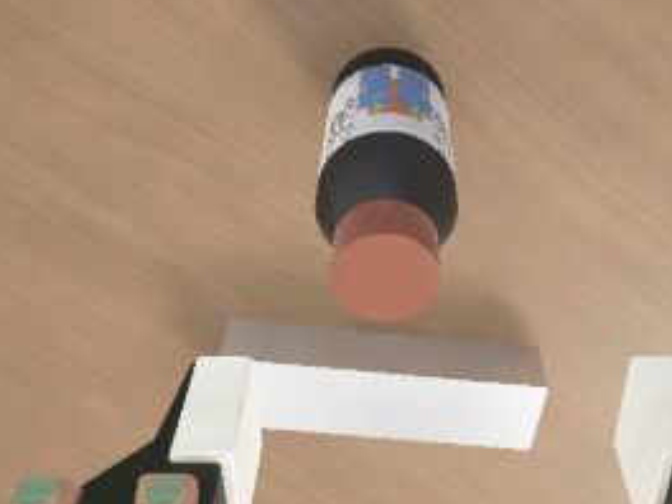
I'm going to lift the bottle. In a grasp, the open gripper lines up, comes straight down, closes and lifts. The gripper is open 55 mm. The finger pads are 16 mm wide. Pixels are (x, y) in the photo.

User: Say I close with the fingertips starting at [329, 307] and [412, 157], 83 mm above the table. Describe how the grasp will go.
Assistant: It's held firmly, and lifts cleanly.
